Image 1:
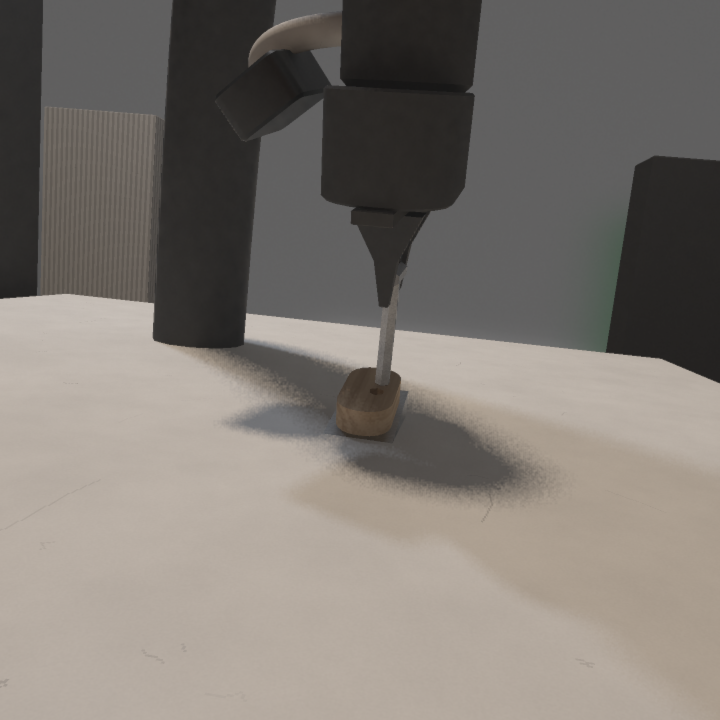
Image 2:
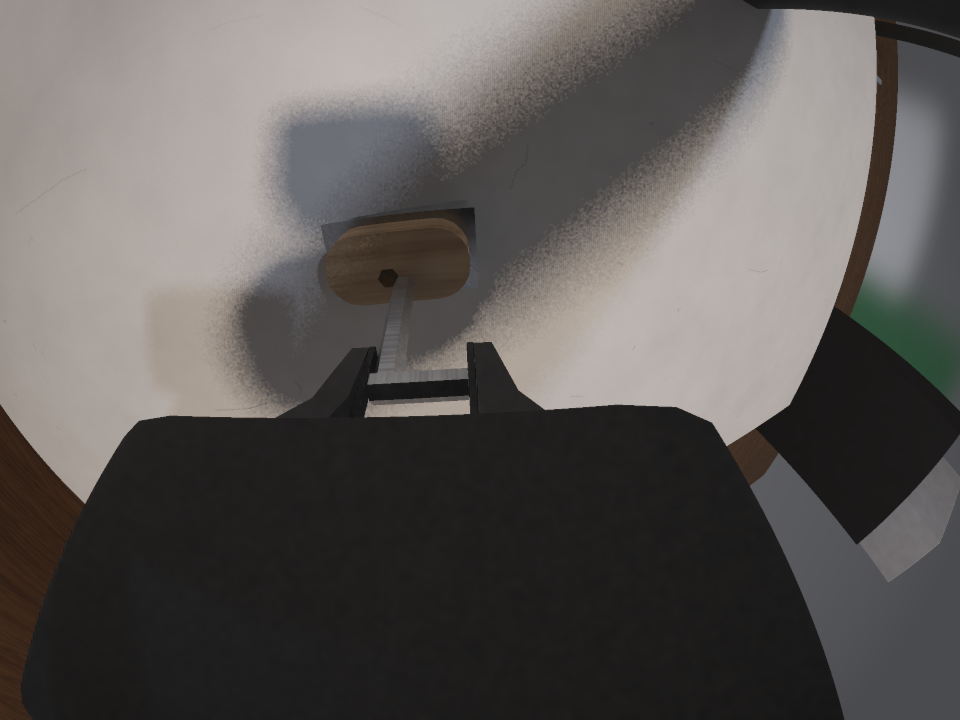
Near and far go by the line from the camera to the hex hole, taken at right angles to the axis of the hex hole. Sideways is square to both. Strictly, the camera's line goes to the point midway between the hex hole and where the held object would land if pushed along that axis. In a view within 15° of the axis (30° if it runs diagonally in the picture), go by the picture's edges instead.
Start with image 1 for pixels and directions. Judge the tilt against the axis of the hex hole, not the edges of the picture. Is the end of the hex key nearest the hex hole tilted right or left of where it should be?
left

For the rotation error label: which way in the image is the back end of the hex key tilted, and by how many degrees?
Right, 2°

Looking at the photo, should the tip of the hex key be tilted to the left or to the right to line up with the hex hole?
To the right.

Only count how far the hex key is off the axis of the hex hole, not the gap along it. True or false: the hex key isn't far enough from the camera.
False

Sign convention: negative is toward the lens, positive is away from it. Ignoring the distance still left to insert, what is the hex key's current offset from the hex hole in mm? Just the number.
5.6

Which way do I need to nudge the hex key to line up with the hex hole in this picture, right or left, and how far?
Left, 2.6 mm

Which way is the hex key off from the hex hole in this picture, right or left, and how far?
Right, 2.6 mm

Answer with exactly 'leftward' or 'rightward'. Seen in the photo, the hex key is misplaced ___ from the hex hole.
rightward
